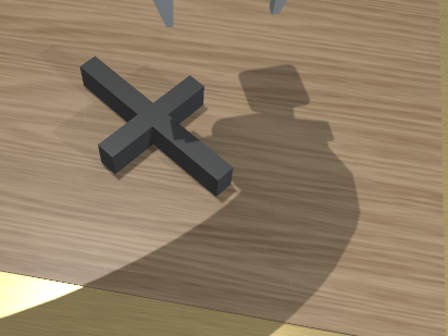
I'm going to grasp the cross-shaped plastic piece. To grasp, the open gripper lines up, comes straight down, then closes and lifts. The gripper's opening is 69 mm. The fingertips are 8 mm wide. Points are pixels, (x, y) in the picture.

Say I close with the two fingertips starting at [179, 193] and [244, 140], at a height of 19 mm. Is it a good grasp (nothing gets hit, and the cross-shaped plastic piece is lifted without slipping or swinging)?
Yes.
